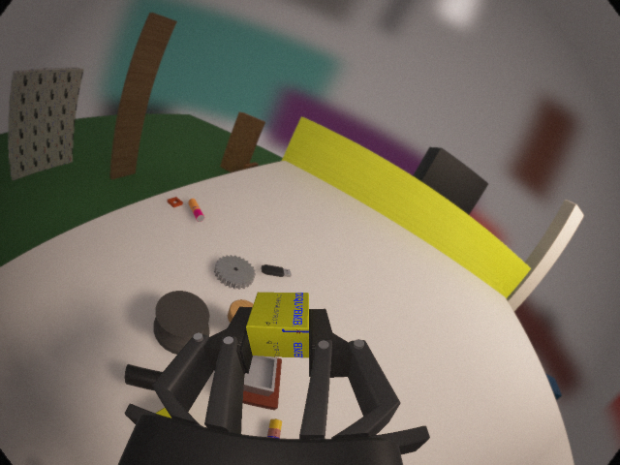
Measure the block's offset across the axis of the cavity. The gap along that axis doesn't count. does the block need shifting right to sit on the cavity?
yes
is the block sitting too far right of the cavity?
no
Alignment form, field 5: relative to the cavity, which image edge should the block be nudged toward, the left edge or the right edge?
Right edge
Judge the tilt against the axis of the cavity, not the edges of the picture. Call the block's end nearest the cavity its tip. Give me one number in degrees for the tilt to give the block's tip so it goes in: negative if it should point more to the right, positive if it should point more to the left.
+24°
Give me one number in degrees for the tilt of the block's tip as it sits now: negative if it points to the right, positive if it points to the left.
-24°
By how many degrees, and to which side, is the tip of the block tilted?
24° to the right
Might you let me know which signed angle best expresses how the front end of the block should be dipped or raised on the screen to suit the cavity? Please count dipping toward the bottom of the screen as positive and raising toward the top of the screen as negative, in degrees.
-9°
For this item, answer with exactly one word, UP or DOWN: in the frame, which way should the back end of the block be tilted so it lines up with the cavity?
DOWN
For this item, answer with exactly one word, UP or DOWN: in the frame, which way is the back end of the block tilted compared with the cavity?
UP
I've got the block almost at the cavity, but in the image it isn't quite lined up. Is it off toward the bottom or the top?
bottom
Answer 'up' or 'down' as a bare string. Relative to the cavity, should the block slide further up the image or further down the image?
up
